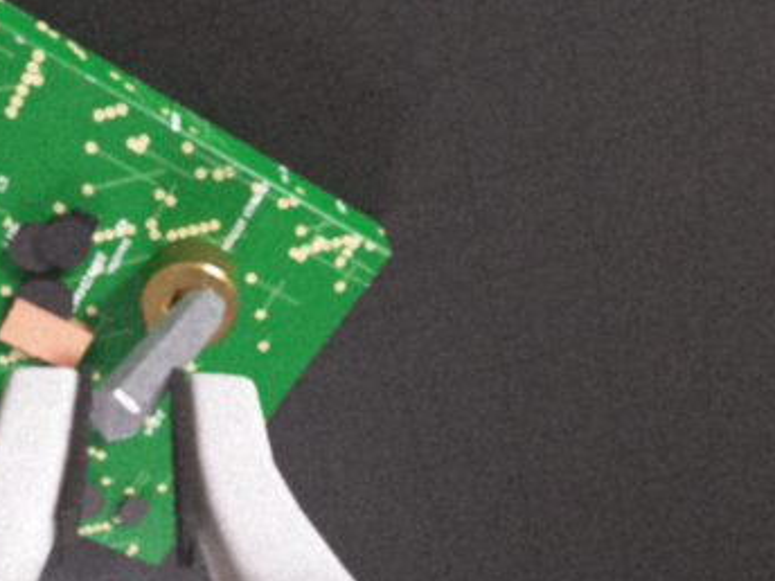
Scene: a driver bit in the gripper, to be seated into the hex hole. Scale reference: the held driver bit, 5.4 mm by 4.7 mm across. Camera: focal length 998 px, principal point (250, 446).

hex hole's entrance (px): (189, 309)
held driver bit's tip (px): (205, 306)
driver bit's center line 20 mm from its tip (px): (152, 368)
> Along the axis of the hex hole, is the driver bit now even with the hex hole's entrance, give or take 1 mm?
no
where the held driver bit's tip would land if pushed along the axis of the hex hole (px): (204, 282)
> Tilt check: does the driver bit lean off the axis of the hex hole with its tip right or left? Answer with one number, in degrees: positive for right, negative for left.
+16
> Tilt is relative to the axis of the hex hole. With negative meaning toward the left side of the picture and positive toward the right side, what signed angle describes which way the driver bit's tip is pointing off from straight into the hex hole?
+16°
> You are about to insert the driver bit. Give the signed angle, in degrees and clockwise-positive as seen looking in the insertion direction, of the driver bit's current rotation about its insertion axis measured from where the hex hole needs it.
-20°
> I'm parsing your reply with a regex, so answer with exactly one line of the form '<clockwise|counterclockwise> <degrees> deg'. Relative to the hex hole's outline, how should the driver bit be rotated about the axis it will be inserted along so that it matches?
clockwise 20 deg
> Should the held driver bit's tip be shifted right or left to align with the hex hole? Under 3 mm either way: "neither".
neither
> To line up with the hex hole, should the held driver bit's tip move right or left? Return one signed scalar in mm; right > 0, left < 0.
-1.9
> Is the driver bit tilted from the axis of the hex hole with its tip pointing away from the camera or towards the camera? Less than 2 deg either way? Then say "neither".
away
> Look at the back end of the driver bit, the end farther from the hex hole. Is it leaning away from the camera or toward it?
Toward it
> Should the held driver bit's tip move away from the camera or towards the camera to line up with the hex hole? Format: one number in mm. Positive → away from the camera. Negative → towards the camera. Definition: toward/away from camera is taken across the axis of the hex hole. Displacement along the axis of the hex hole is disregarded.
+3.7
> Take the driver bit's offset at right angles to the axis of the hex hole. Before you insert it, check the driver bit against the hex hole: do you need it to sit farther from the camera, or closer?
Farther
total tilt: 19 deg
